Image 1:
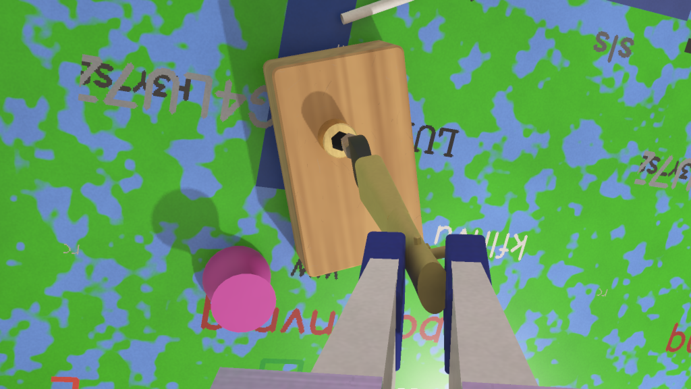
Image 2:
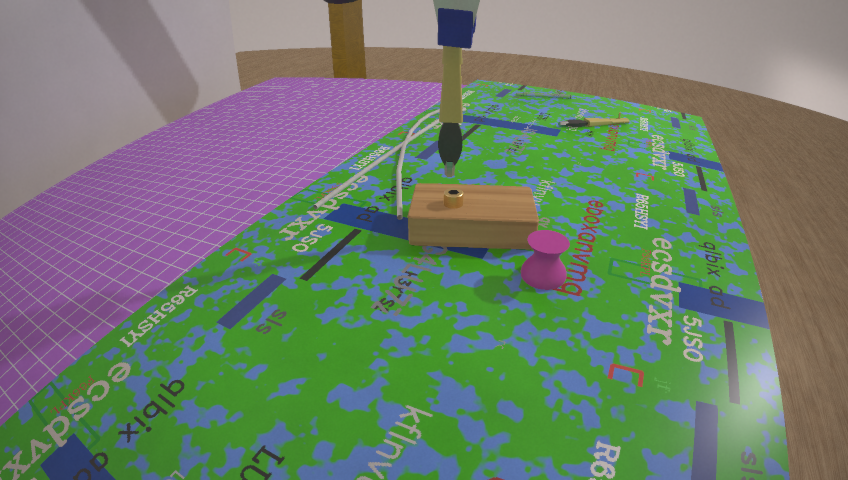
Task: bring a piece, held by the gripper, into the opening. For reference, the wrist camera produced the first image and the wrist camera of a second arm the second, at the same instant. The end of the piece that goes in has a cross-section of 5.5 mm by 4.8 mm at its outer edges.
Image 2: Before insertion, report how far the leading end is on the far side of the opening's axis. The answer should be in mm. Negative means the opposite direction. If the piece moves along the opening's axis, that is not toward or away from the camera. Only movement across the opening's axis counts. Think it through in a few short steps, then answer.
Image 2: leading end at [449, 174], opening at [453, 192]
Image 1: leading end at [349, 141], opening at [340, 141]
Let g be the gap along the axis, d the offset away from image 2's camera, and s the offset to the right in image 2
s ≈ -2.4 mm
In image 2 it looks 9.4 mm out along the axis: 0.89 g + 0.45 d = 9.4
In image 1 it looks -1.6 mm across the axis (down is positive): -0.8 d + 0.6 s = -1.6
Solving: g = 10.5 mm, d = 0.2 mm
Final answer: 0.2
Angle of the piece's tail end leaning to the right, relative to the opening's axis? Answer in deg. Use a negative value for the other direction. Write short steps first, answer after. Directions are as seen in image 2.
Leading end at [449, 174]
50 mm back along its center line: [451, 87]
If it were straight, that would be at [449, 84]
The difference has a component of 2.1 px to the right
At about 2.04 px/mm, that's 2.1 / 2.04 = 1.0 mm
Its tail end leans asin(1.0 / 50) = 1° that way, so its leading end points to the left
Final answer: 1
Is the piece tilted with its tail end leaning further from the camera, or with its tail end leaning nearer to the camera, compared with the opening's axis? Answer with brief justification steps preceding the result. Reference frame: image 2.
Leading end at [449, 174]
50 mm back along its center line: [451, 87]
If it were straight, that would be at [449, 84]
The difference has a component of 2.9 px nearer to the camera
At about 0.47 px/mm, that's 2.9 / 0.47 = 6.2 mm
Its tail end leans asin(6.2 / 50) = 7° that way, so its leading end points further from the camera
Final answer: Nearer
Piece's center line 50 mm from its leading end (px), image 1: [386, 206]
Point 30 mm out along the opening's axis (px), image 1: [371, 167]
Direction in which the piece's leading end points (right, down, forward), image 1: [-0.15, -0.35, 0.92]
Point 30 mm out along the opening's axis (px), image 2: [454, 141]
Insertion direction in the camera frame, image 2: [0.03, 0.84, 0.54]
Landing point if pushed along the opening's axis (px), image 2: [449, 191]
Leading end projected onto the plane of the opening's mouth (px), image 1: [340, 133]
